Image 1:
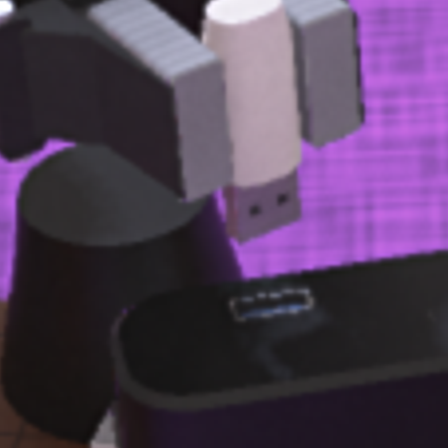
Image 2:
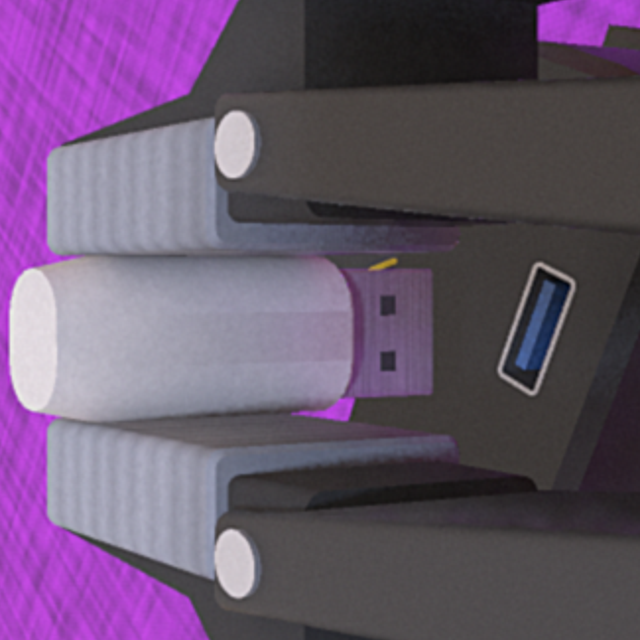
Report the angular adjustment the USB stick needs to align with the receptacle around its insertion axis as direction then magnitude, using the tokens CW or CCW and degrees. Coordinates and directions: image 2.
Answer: CW 24
